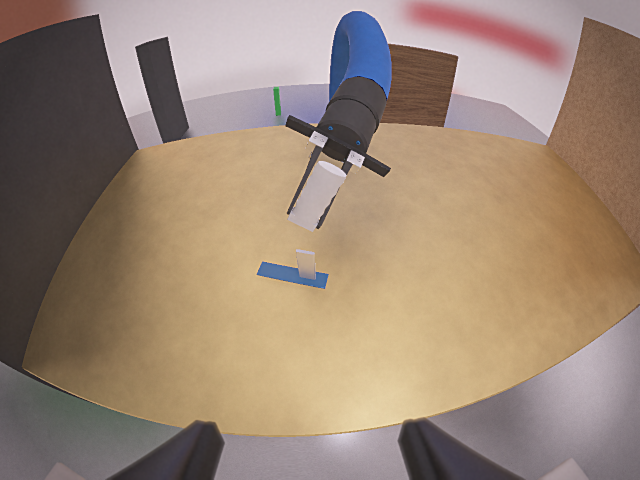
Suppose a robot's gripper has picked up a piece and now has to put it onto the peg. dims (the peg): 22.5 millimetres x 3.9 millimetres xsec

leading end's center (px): [301, 222]
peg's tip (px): [305, 251]
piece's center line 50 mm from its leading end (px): [321, 187]
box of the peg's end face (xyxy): [295, 249, 314, 254]
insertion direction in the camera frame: [0.01, 0.66, 0.75]
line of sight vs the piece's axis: 43.3°
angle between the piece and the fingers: 70.9°
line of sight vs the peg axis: 38.9°
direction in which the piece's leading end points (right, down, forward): [-0.39, 0.55, 0.74]
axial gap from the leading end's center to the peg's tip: 51.7 mm
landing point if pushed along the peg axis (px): [304, 255]

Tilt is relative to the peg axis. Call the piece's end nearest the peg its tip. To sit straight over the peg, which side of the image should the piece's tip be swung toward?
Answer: Right

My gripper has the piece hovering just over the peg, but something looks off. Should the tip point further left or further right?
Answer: Further right.

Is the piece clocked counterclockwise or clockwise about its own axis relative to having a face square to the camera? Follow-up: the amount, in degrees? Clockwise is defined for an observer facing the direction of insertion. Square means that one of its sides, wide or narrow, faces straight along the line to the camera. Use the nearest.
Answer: counterclockwise, 4.8°

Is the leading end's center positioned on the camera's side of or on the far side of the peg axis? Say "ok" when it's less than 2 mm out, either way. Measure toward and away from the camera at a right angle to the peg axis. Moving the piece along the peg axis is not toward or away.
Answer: camera's side

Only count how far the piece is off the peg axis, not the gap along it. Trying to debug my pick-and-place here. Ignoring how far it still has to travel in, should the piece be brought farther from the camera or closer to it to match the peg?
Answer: Farther

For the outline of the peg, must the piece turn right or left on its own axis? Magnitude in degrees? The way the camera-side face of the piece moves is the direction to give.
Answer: right, 1.0°

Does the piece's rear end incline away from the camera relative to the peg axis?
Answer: no

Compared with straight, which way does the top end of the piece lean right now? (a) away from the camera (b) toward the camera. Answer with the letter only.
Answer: b
